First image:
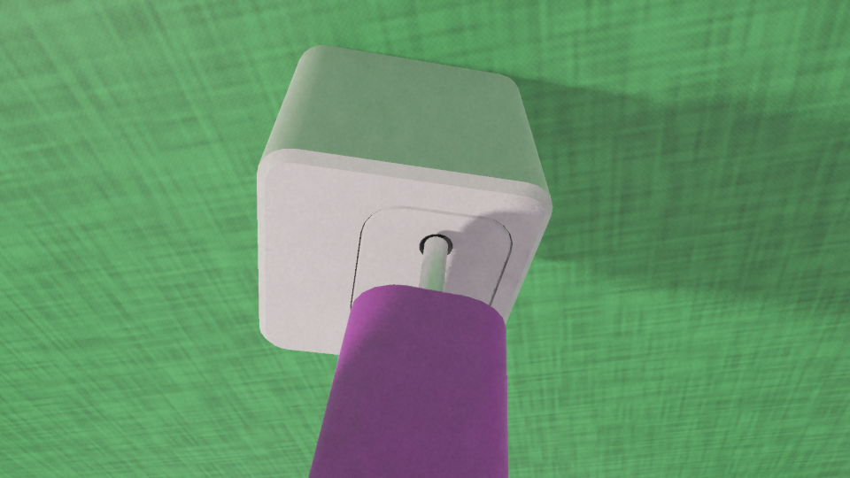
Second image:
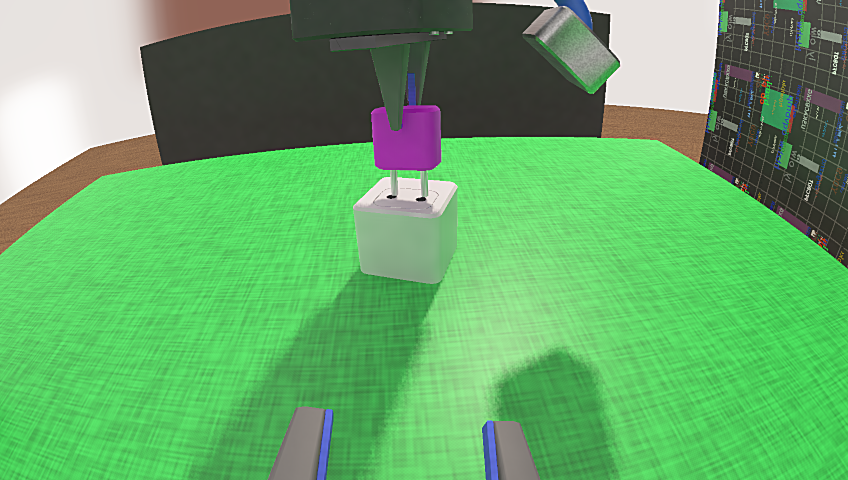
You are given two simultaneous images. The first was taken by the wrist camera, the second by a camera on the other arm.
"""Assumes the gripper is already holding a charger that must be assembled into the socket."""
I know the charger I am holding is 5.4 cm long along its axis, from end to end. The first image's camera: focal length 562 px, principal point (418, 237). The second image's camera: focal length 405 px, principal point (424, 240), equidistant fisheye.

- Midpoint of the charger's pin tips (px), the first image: (428, 278)
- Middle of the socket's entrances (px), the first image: (427, 281)
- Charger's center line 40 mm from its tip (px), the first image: (403, 474)
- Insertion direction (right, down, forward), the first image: [0.00, -0.65, 0.76]
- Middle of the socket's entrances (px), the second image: (406, 197)
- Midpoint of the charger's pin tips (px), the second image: (409, 195)
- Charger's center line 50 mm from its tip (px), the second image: (405, 113)
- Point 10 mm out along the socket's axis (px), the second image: (405, 182)
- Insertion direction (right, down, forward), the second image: [0.03, 0.87, 0.49]
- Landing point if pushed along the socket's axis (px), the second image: (409, 198)
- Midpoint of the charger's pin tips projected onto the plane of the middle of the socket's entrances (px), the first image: (428, 272)

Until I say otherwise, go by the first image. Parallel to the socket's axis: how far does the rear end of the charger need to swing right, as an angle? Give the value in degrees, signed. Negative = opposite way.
+6

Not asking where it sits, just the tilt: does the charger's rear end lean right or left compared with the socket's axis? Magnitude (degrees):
Left, 6°

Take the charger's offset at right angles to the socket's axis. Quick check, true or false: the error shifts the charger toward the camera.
True

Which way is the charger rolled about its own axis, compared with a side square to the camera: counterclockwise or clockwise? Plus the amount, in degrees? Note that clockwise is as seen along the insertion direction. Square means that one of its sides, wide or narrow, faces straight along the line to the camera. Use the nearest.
Clockwise, 4°
